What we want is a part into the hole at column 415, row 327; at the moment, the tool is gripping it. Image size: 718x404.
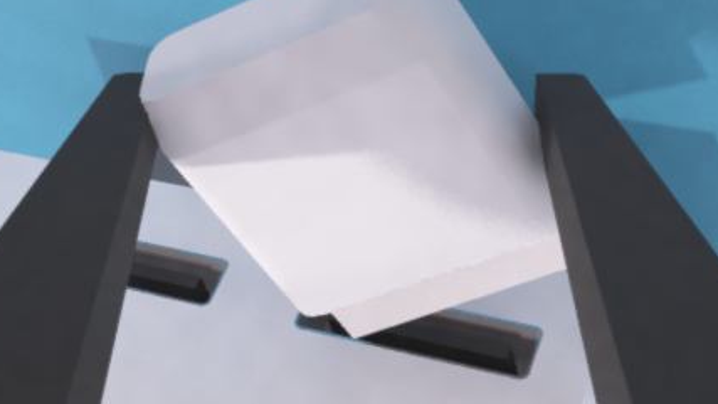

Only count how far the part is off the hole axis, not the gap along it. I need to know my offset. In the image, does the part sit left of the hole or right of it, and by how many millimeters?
Right of it, 6.3 mm
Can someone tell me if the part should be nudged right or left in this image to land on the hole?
It should be nudged left.
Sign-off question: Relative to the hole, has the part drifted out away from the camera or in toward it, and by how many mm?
In toward the camera, 2.1 mm
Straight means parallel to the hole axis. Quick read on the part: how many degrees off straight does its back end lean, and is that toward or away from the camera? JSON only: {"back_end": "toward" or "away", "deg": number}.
{"back_end": "away", "deg": 12}
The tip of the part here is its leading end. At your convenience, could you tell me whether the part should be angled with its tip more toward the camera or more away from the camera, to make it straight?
Away
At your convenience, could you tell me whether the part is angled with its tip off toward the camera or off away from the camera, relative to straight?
Toward
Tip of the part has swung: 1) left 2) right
2
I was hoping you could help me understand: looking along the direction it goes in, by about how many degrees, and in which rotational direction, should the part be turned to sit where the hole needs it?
21° clockwise
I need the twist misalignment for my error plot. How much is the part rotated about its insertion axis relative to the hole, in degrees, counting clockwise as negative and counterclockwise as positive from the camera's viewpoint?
21°
